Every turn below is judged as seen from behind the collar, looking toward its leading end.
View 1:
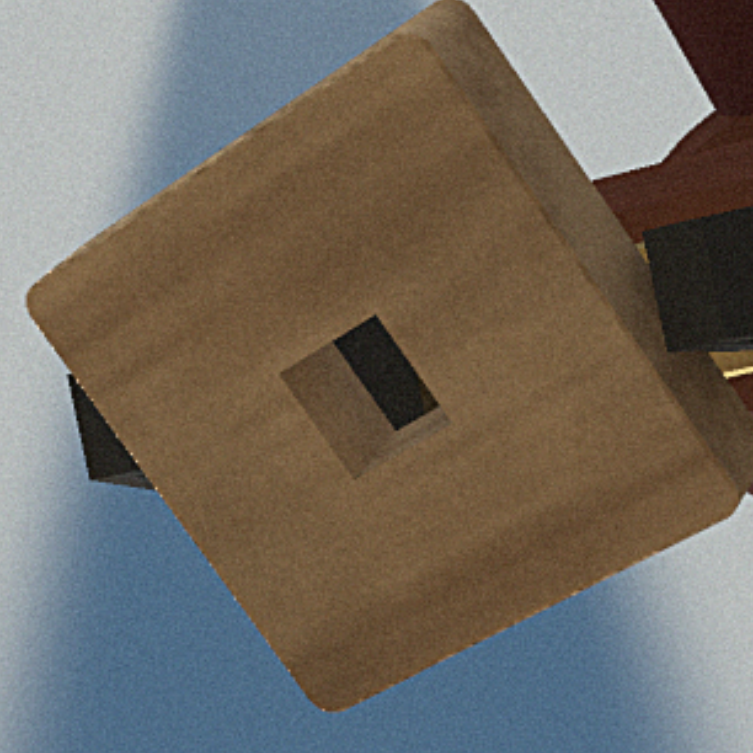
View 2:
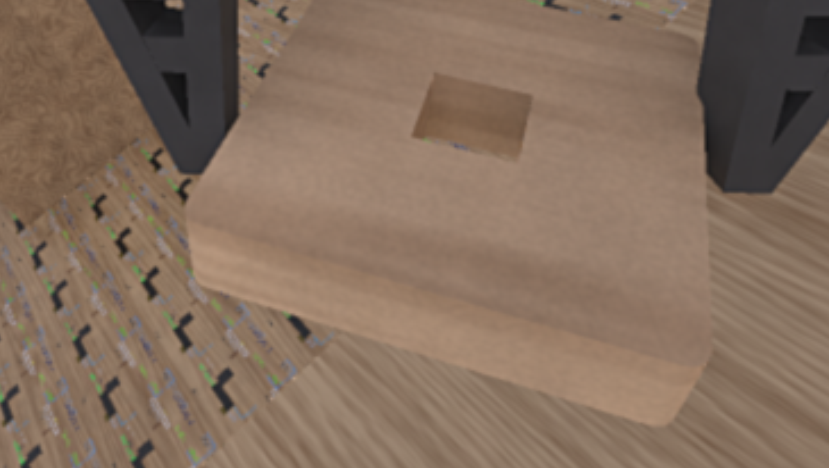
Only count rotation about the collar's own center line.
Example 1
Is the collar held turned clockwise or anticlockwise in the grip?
Clockwise
